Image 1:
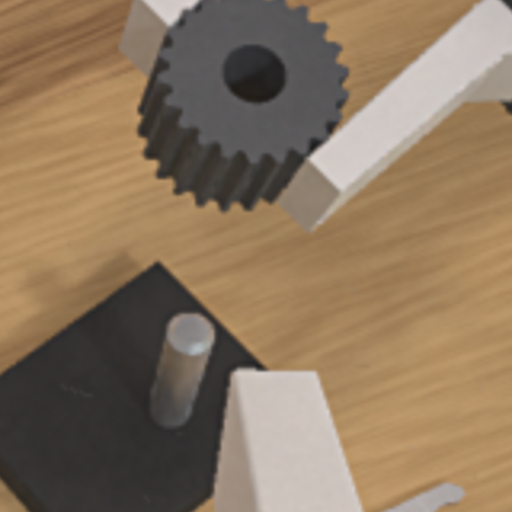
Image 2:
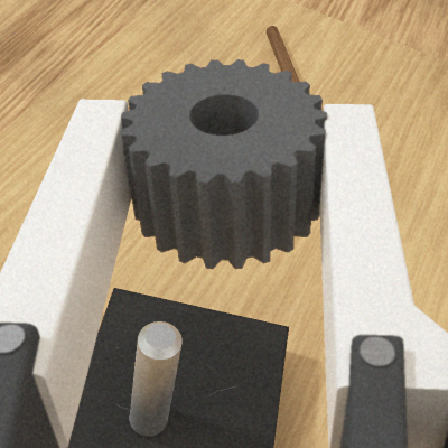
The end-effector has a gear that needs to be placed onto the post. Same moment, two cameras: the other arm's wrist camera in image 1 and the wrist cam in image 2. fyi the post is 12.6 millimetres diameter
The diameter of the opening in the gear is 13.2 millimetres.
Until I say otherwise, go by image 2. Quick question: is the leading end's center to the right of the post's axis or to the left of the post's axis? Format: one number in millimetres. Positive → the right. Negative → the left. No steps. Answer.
10.2

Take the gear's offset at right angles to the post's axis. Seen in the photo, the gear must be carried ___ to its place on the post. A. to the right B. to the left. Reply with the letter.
B

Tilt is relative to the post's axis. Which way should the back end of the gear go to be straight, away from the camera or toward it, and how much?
Toward the camera, 2 degrees.

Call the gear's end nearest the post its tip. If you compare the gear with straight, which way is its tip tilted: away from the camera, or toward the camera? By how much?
Toward the camera, 2 degrees

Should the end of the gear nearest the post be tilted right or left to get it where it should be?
left

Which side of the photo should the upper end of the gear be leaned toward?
The right.

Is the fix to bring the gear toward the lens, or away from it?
Away from the lens, 7.5 mm.
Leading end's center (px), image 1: (225, 129)
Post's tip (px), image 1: (191, 329)
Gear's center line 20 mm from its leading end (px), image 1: (251, 79)
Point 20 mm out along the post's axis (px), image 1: (203, 290)
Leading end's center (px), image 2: (227, 199)
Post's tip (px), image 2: (160, 336)
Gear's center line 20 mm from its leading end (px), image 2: (224, 123)
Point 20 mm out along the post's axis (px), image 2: (166, 294)
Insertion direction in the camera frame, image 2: [-0.16, 0.71, 0.69]
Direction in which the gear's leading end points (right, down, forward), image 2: [0.01, 0.75, 0.66]
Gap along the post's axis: 66.5 mm
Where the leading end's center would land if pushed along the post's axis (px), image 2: (192, 365)
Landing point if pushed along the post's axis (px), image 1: (184, 288)
